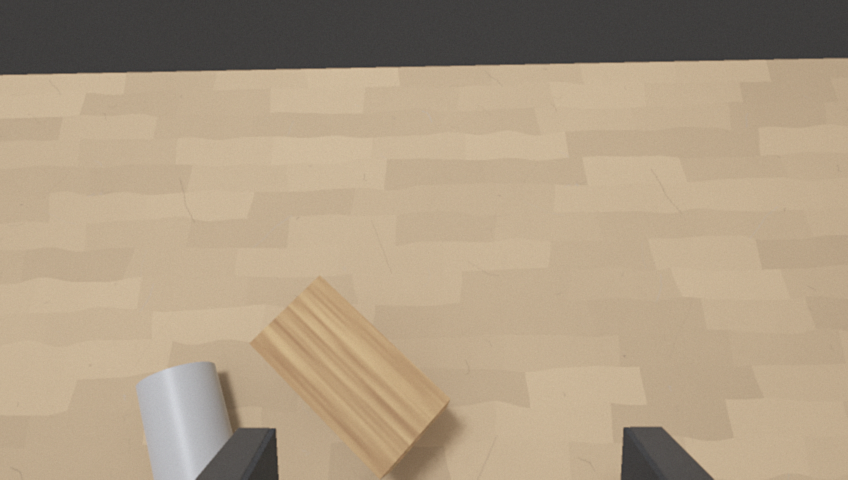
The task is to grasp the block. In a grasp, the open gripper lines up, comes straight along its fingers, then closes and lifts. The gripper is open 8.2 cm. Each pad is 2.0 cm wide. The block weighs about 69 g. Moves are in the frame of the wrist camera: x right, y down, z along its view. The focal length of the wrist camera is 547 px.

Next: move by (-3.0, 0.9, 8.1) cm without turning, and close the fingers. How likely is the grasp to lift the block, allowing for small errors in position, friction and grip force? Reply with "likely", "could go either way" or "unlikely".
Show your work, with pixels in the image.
Open fingertips: (257, 403) and (469, 402)
Their height above the table: 3.0 cm
Way in: clear.
The fingers overlap it by 2.4 cm from their tips.
Width at the pads: 6.0 cm
Once gripped, the pads press on it about 10° from head-on.
Weight: about 69 g
Center of mass: (355, 377)
The pads can hold that.
Answer: likely

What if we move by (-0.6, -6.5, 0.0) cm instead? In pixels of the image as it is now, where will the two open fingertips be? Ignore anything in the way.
(254, 194) and (596, 192)

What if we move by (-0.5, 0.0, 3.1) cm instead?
(291, 422) and (567, 421)

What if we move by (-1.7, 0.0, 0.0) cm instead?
(209, 465) and (551, 464)

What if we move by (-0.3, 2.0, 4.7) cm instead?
(308, 468) and (560, 467)

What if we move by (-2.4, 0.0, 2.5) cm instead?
(216, 429) and (503, 428)

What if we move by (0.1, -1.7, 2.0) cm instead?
(302, 376) and (599, 375)

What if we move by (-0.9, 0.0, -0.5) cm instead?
(232, 474) and (588, 474)
